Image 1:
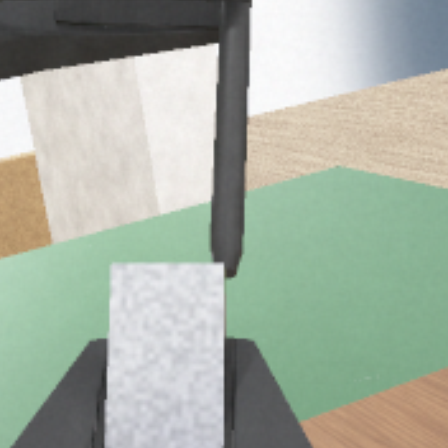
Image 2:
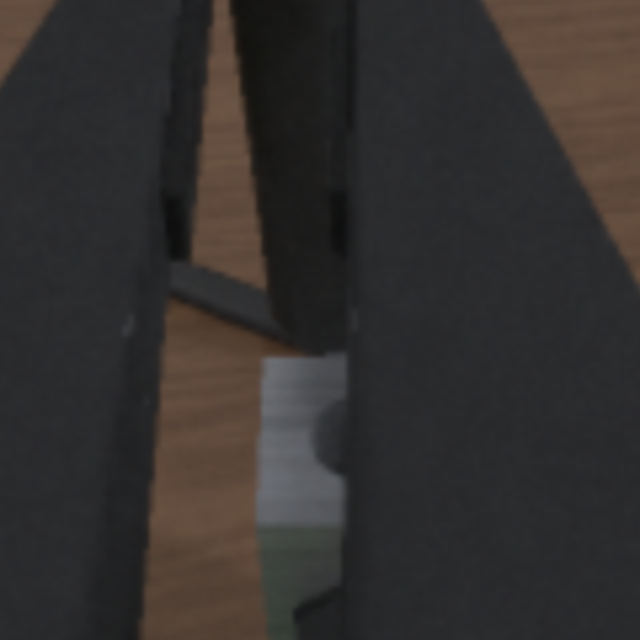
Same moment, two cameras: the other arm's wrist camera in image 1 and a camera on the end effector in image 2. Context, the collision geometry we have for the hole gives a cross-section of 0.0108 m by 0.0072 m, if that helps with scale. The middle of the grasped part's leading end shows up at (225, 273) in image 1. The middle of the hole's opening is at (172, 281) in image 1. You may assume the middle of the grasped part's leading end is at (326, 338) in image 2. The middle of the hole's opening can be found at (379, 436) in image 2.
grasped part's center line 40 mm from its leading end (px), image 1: (235, 31)
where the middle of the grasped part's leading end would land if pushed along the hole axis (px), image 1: (225, 288)
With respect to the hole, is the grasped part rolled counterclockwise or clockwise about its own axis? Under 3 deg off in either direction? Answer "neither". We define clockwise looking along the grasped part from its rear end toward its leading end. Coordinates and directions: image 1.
neither
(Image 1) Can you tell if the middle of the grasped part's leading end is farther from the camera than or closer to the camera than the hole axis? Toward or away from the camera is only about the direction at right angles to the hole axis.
farther
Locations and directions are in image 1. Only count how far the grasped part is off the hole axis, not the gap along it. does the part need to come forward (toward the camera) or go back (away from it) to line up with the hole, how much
forward, 3.8 mm
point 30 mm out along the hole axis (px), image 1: (176, 87)
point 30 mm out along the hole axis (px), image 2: (366, 174)
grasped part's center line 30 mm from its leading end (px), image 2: (296, 63)
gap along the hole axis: 2.3 mm
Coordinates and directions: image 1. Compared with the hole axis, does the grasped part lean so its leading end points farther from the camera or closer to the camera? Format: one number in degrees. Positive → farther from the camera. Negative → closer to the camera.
-1.6
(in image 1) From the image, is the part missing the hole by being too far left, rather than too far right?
No
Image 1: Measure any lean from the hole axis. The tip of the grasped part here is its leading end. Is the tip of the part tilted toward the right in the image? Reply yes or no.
no
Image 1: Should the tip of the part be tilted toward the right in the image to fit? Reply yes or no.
yes
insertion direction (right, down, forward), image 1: [0.00, 0.96, -0.30]
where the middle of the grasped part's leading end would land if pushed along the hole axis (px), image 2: (328, 356)
